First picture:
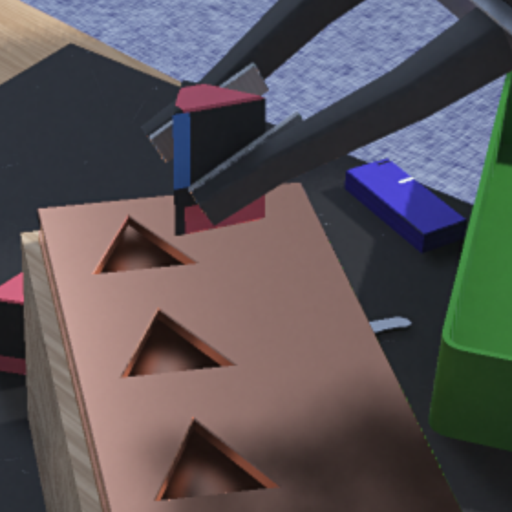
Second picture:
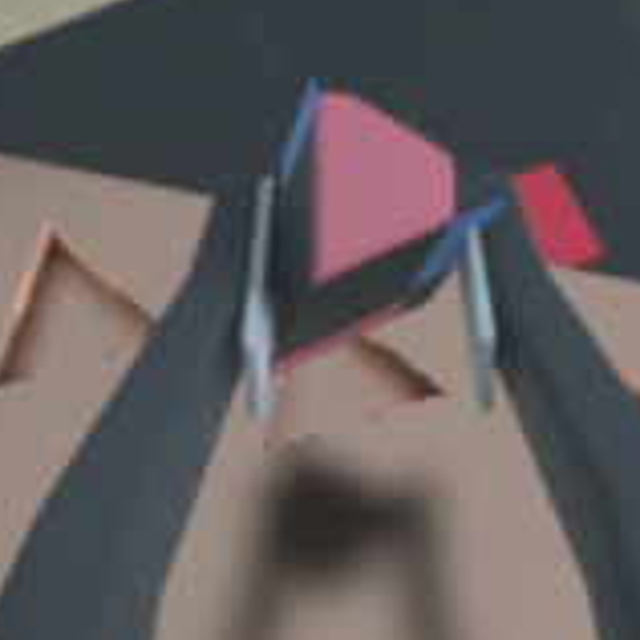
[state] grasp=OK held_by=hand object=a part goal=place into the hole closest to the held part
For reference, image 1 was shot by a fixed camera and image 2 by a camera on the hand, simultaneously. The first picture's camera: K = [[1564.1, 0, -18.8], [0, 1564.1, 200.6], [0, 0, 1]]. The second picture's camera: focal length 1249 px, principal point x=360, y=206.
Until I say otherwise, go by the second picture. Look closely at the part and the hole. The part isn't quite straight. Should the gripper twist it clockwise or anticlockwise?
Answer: clockwise
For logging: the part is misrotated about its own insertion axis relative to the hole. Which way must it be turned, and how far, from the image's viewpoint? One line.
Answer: clockwise 12.8 degrees
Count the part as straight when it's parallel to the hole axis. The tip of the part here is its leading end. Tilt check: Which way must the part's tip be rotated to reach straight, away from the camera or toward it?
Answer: The tip must be rotated 2.7° toward the camera.
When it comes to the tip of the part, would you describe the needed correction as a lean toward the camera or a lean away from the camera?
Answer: Toward
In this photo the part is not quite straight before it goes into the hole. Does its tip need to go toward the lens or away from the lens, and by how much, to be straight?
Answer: Toward the lens, 2.7°
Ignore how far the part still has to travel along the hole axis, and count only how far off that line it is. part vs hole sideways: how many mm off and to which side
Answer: 3.3 mm, left
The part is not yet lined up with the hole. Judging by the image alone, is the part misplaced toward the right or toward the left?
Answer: Toward the left
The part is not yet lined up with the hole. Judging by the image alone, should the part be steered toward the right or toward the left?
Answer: Toward the right
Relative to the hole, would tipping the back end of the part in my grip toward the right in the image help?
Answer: No
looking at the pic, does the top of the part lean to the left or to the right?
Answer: right
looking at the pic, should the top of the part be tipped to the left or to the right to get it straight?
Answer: left
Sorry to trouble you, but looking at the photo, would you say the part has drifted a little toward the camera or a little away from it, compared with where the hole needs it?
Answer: toward
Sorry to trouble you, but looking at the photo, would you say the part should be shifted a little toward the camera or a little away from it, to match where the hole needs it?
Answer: away
